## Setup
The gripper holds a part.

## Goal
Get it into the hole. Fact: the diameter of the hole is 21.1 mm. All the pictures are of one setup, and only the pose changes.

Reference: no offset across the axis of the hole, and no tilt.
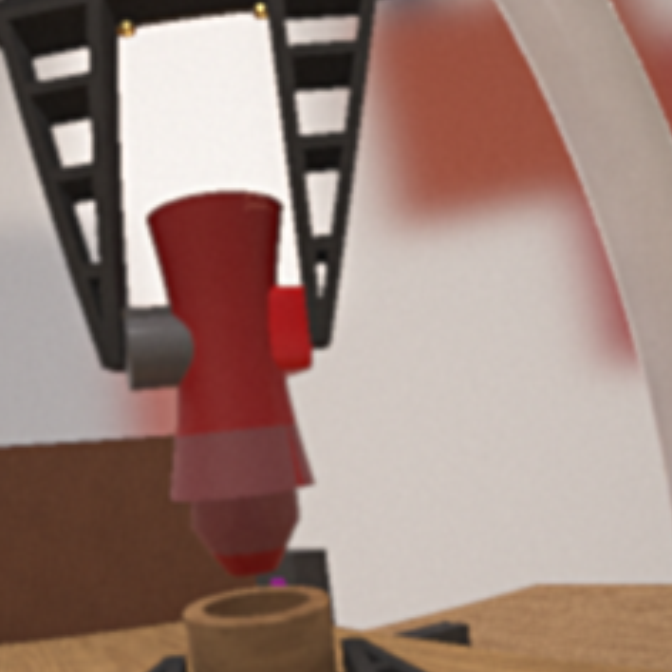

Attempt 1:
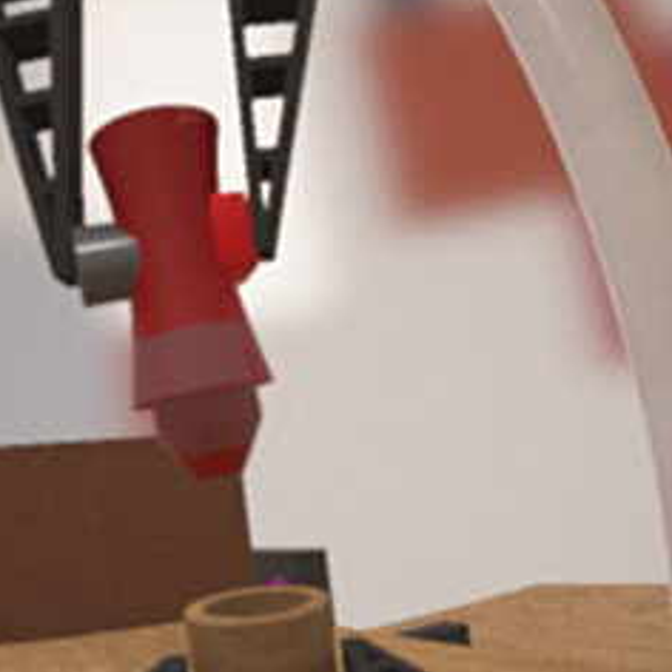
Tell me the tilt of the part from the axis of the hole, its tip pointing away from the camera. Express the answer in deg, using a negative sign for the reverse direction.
-1
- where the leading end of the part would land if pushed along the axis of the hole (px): (236, 606)

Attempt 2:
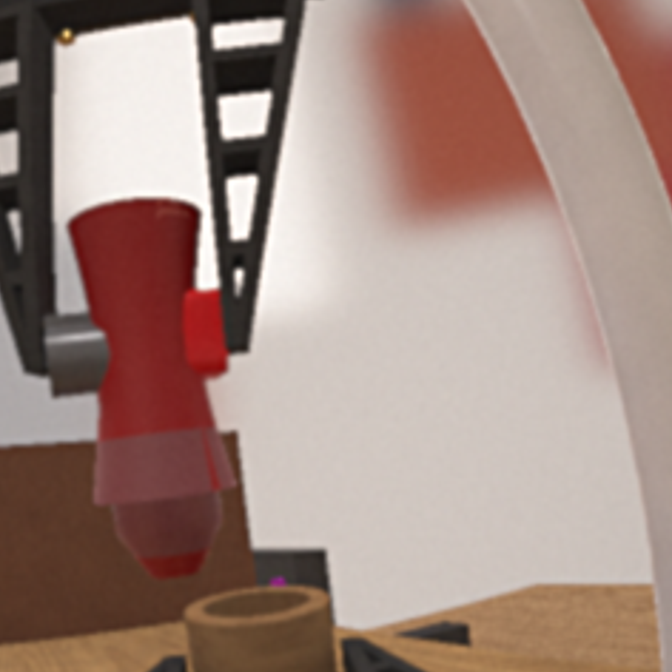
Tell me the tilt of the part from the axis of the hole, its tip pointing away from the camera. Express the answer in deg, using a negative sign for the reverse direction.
-1
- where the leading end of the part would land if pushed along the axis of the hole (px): (181, 610)

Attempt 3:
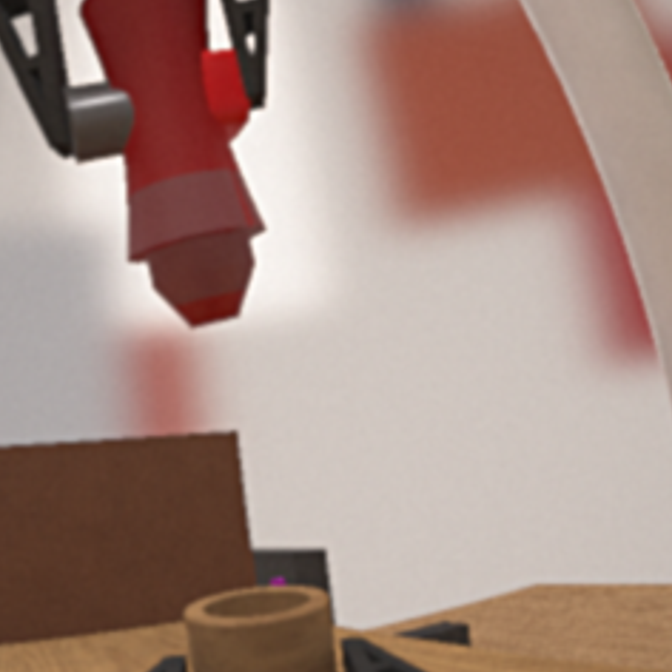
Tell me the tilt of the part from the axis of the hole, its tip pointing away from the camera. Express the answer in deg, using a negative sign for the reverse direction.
8
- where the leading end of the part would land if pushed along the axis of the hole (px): (246, 604)

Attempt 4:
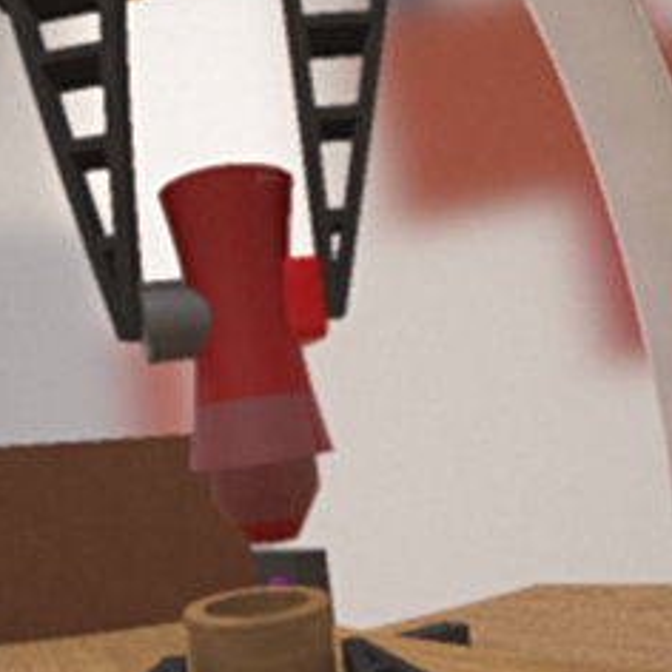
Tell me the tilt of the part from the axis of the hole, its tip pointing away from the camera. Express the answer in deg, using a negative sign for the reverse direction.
0
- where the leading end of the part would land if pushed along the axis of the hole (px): (280, 600)

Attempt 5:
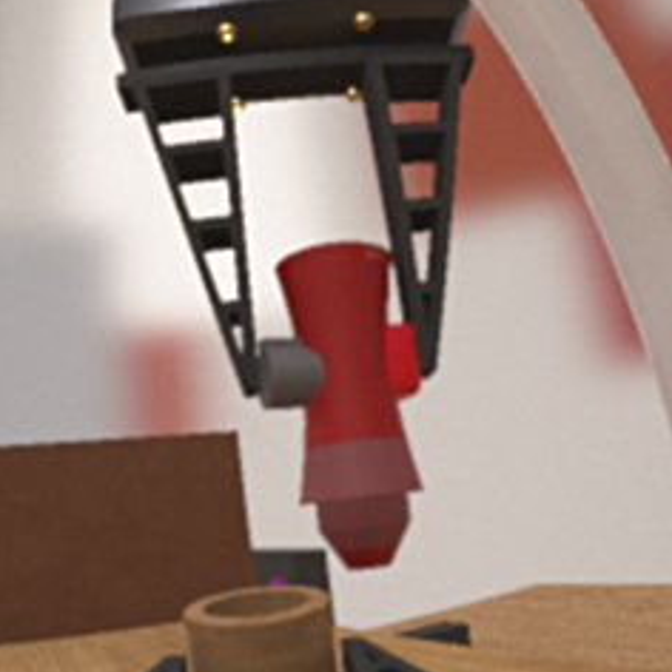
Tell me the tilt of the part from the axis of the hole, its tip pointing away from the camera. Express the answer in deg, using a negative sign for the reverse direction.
-7
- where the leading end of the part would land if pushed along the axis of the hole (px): (369, 571)

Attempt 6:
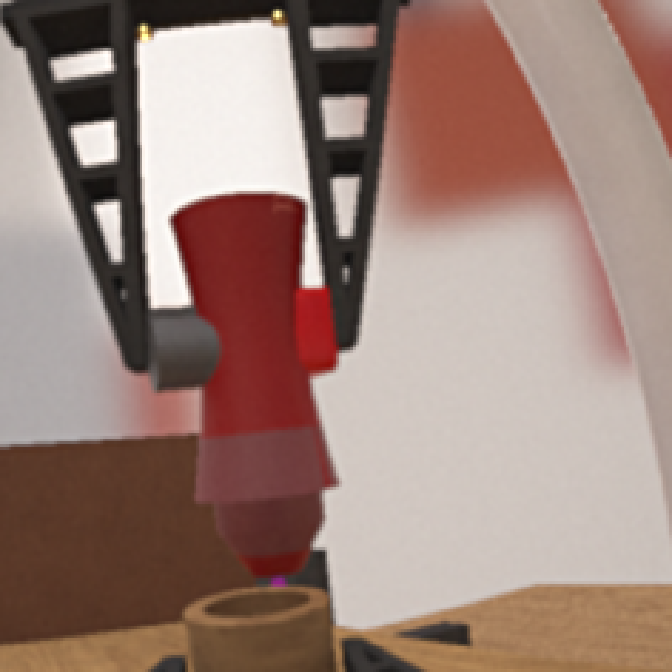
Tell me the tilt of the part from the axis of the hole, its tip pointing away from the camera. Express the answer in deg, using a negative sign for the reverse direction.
0
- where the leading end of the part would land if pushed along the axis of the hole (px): (280, 601)
